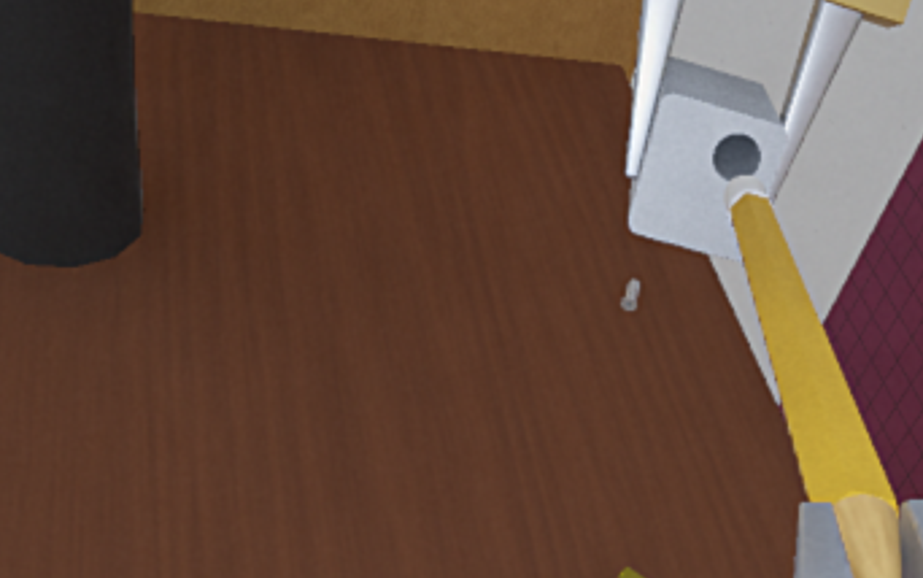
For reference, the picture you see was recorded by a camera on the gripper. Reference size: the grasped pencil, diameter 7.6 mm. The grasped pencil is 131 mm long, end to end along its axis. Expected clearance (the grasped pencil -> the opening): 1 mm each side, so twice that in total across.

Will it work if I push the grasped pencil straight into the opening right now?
Yes. It's lined up and straight, so push it straight in.
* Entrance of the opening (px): (736, 158)
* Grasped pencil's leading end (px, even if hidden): (744, 195)
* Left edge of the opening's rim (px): (712, 158)
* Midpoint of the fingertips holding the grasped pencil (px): (863, 532)
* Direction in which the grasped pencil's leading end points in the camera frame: [-0.01, -0.46, 0.89]
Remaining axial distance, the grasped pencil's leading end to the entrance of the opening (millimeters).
Unclear when looking along the axis: probably 24 to 47 mm. A look from the side would help.
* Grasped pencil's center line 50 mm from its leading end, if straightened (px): (771, 292)
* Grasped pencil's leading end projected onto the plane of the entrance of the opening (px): (734, 159)
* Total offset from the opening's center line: 0.5 mm
